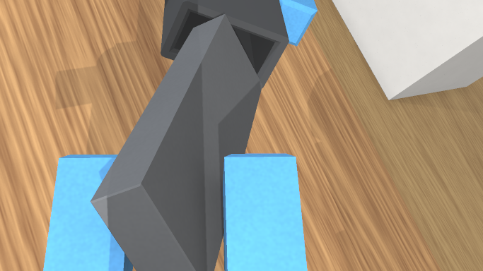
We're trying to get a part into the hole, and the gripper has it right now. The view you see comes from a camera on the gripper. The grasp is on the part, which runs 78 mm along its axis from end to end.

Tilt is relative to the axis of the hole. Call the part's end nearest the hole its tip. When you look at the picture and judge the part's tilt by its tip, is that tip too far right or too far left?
The tip is too far right.
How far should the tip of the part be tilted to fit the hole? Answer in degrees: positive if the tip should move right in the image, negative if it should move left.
-11°
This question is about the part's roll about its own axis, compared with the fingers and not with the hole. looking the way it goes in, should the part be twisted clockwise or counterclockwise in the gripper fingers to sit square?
clockwise
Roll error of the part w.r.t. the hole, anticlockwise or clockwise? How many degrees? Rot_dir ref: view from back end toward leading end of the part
clockwise, 39°
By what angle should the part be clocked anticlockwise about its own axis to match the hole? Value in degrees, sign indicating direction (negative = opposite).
39
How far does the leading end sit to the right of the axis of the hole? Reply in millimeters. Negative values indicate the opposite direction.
1
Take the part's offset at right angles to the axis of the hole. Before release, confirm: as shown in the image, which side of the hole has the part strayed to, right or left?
Right
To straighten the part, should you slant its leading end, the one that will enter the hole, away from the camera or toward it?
toward
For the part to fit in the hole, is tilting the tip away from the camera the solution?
No
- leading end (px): [228, 56]
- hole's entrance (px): [224, 47]
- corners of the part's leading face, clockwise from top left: [193, 27], [225, 13], [262, 84], [231, 97]
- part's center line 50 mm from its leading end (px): [188, 155]
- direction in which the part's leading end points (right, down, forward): [0.19, -0.42, 0.89]
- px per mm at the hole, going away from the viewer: 3.2
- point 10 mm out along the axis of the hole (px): [226, 67]
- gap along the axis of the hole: 4 mm
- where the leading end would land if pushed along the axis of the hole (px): [227, 49]
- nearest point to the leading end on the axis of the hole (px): [225, 54]
